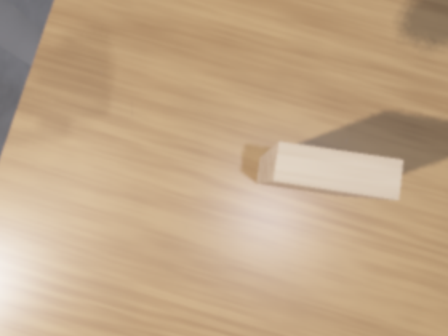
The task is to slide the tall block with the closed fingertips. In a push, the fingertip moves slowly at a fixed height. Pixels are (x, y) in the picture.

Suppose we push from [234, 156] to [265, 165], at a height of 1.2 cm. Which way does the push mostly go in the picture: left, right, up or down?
right

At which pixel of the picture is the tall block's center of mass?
[314, 174]

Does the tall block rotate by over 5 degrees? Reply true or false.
false
